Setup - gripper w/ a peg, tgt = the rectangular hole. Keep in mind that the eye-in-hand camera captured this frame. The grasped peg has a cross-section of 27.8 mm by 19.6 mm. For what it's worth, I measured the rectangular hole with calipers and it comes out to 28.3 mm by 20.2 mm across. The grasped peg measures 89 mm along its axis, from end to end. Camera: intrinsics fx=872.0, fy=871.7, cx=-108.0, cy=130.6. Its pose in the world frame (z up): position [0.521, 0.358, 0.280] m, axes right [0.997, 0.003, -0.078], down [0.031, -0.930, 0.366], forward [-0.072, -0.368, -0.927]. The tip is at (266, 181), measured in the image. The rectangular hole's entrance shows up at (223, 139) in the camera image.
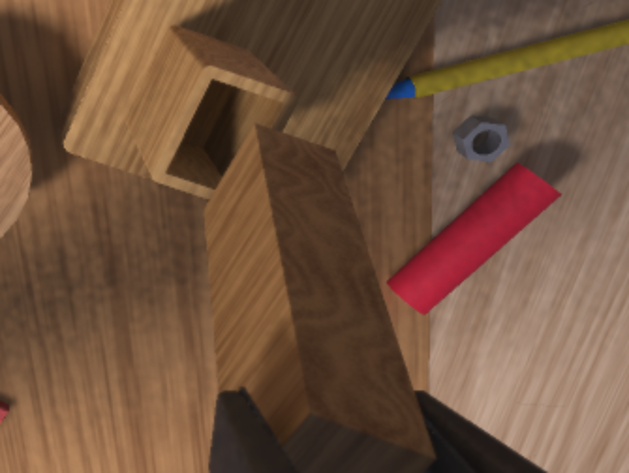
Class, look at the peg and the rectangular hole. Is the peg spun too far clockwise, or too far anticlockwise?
anticlockwise
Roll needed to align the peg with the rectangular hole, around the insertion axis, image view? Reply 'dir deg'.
cw 2
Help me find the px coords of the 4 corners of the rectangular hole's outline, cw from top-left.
(211, 78), (284, 103), (234, 196), (164, 173)
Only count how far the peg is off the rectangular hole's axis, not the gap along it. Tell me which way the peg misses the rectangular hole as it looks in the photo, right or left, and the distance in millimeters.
Right, 6.3 millimeters
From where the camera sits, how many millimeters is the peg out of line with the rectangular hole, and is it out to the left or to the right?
6.3 mm, to the right
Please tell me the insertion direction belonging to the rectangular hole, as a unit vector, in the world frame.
[0.00, 0.00, -1.00]
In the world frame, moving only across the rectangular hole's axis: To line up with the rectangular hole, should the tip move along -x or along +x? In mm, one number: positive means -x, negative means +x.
6.3
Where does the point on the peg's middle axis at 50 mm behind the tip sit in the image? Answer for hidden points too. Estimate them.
(294, 322)
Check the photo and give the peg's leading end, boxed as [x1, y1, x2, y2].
[203, 122, 335, 236]
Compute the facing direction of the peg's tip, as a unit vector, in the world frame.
[0.17, 0.17, -0.97]
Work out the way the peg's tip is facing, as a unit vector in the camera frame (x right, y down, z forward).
[0.25, -0.51, 0.82]
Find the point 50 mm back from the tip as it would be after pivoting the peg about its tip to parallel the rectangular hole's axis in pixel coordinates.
(350, 290)
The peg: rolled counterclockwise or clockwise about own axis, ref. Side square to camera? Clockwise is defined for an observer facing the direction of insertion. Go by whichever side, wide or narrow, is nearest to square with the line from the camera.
clockwise
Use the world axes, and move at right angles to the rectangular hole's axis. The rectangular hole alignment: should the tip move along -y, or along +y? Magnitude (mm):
+y, 3.9 mm
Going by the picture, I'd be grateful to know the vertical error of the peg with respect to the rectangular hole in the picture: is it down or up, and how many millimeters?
Down, 4.0 mm
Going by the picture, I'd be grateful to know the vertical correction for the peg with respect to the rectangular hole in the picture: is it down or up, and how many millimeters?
Up, 4.0 mm
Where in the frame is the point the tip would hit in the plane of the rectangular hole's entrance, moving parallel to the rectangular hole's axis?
(245, 153)
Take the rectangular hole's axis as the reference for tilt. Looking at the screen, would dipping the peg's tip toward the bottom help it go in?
Yes
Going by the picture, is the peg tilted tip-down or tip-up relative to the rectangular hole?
tip-up
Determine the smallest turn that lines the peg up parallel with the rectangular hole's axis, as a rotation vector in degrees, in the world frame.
[-10, 10, 0]
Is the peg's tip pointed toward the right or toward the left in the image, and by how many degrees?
Toward the right, 10°
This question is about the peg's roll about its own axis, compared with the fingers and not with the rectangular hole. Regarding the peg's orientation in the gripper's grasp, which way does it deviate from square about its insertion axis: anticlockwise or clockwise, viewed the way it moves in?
Clockwise
